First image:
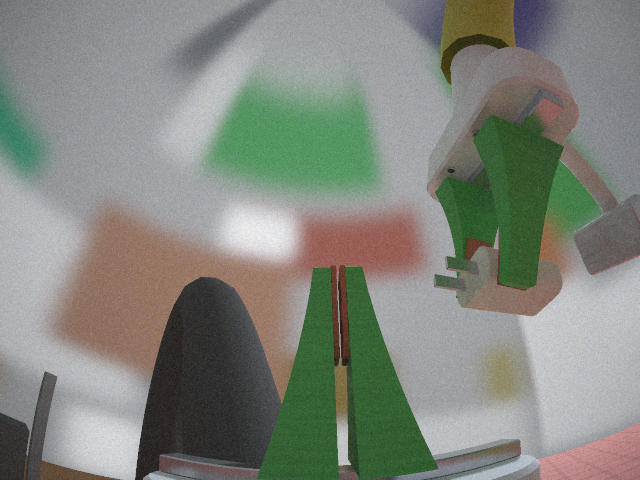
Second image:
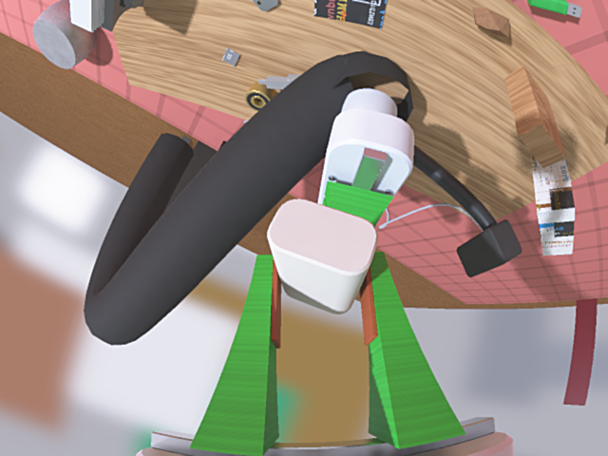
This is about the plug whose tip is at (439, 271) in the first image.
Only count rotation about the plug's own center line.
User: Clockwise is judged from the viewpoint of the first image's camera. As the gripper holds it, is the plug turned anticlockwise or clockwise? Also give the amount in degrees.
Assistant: 24° anticlockwise
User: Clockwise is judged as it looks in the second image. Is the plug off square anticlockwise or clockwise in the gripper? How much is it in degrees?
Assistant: 24° clockwise
